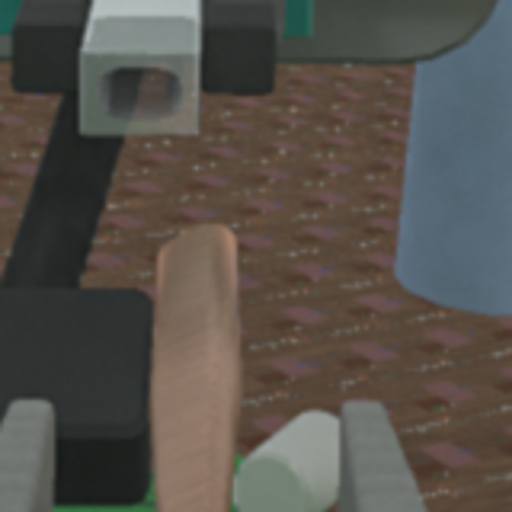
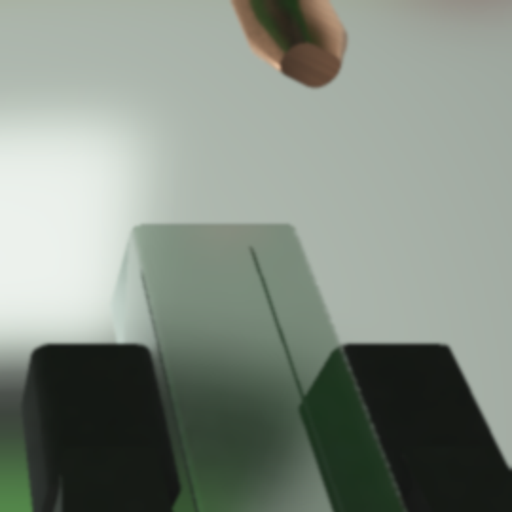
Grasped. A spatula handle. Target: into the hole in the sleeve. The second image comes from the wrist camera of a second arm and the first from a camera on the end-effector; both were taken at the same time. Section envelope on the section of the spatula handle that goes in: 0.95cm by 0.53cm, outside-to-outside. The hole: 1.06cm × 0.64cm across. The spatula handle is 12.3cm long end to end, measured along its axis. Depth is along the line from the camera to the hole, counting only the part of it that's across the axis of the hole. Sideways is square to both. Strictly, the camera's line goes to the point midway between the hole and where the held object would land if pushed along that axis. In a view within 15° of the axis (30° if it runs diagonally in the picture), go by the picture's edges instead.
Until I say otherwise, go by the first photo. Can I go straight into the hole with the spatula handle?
No. Twist the spatula handle 23.8° clockwise, as seen from its tail end. Move the spatula handle 8 mm left and 15 mm toward the camera. Then push it straight in.
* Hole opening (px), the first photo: (139, 93)
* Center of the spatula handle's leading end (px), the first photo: (197, 240)
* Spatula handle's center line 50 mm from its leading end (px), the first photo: (194, 438)
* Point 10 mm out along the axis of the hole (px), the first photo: (136, 118)
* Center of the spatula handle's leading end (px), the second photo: (310, 66)
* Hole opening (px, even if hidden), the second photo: (197, 267)
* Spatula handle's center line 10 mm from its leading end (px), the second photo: (281, 6)
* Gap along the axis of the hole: 9 mm
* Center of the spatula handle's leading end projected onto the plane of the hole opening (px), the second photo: (340, 128)
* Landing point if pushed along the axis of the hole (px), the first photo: (198, 213)
